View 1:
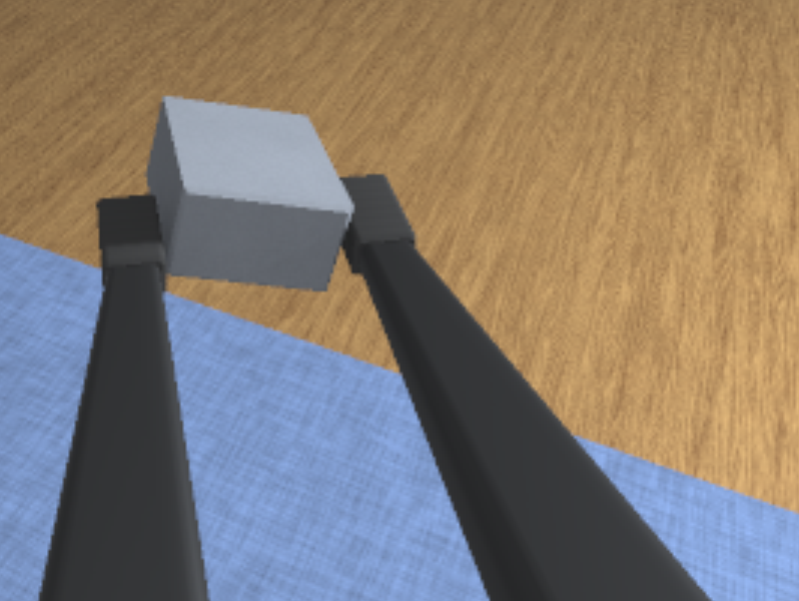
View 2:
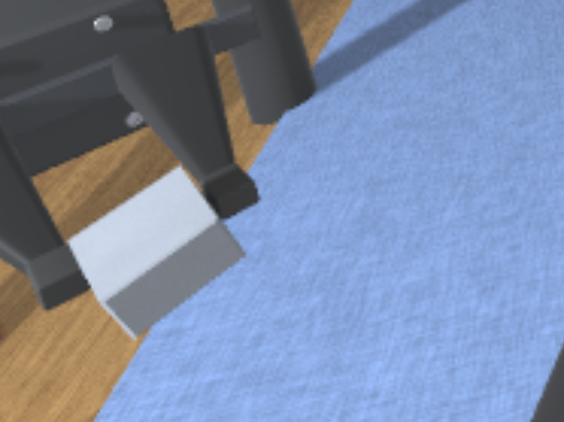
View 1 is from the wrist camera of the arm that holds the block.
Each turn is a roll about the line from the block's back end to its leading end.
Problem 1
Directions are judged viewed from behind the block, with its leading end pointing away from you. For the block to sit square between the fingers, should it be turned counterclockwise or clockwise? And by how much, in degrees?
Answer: 14° counterclockwise
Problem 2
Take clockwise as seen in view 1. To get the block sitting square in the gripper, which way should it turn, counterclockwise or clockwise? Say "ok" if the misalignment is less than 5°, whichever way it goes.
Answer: Counterclockwise
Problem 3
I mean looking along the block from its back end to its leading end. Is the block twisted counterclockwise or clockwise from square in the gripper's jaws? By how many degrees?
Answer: 14° clockwise
